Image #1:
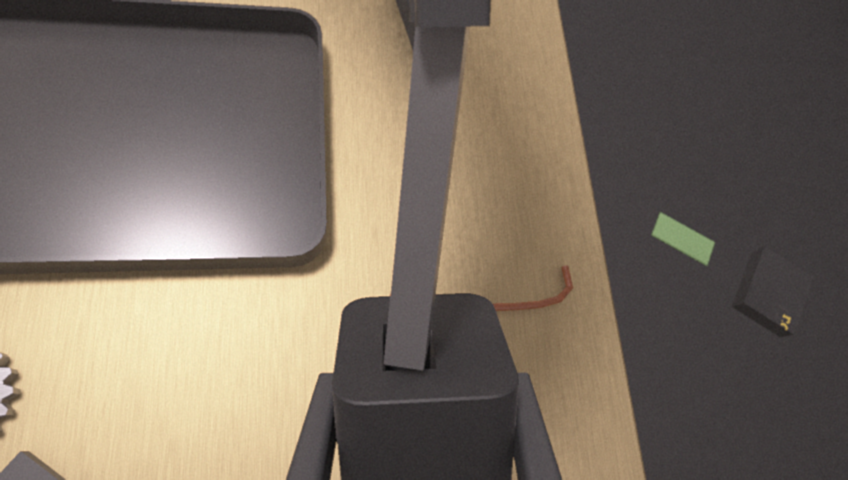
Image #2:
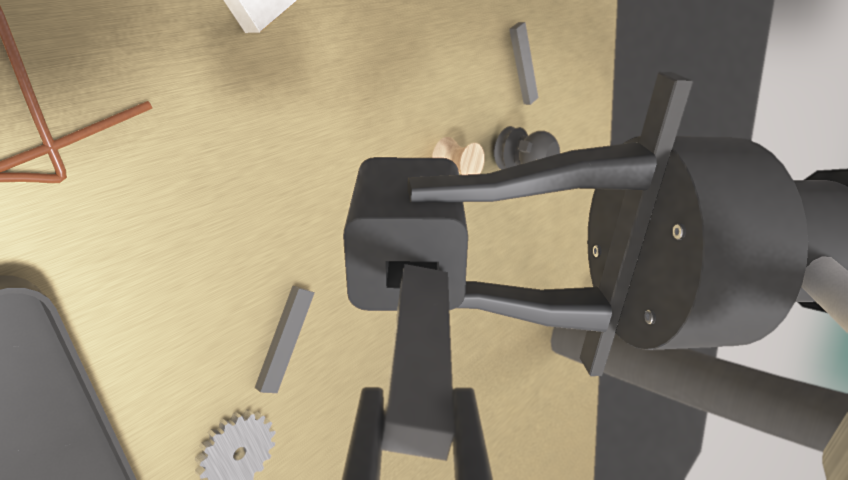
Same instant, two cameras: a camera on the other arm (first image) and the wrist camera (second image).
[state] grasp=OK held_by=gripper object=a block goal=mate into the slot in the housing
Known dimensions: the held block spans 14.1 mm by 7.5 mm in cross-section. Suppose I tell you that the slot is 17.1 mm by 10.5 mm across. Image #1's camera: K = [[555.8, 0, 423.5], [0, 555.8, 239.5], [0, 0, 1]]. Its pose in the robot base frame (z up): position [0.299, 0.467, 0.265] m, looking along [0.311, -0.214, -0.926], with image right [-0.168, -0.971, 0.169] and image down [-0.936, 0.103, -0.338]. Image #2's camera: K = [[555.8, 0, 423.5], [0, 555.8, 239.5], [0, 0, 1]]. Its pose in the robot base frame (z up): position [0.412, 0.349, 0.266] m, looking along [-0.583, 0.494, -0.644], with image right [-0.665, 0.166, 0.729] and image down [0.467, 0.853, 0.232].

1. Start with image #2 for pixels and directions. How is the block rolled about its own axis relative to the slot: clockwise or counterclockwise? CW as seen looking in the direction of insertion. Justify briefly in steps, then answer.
Across its tip, its midline runs from (402, 274) to (445, 282)
Matched to the slot, that would run from (402, 277) to (446, 278)
So it's rolled about 10° clockwise
Final answer: clockwise
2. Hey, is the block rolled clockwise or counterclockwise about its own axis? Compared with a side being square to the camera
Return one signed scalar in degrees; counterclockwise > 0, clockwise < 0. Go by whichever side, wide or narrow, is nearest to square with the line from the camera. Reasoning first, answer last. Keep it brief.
Across its tip, its midline runs from (402, 274) to (445, 282)
Square to the camera, that would run from (402, 277) to (446, 279)
So it's rolled about 9° clockwise
Final answer: -9
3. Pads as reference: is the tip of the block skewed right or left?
right
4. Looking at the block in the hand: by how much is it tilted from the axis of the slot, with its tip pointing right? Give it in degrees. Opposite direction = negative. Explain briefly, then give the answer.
Tip at (424, 278)
50 mm back along its center line: (419, 373)
If it were straight, that would be at (425, 392)
The difference has a component of 5.8 px left
At about 4.13 px/mm, that's 5.8 / 4.13 = 1.4 mm
Its rear end leans asin(1.4 / 50) = 2° that way, so its tip points right
Final answer: 2
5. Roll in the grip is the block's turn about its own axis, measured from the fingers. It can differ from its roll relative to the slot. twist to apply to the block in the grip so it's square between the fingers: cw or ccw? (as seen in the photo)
ccw
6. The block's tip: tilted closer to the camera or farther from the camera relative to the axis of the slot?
farther
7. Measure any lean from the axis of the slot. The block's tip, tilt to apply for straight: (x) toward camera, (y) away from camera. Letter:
x
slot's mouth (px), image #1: (407, 345)
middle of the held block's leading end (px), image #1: (408, 348)
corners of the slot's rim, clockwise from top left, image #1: (382, 324), (430, 322), (436, 368), (382, 371)
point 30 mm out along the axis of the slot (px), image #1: (404, 210)
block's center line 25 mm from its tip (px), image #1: (421, 232)
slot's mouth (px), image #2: (412, 274)
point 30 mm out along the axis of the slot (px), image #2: (410, 334)
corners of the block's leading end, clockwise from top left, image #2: (404, 263), (448, 271), (443, 292), (400, 284)
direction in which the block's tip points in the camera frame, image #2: [0.02, -0.40, 0.92]
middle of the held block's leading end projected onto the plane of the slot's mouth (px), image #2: (424, 274)
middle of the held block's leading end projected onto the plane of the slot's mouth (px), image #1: (408, 355)
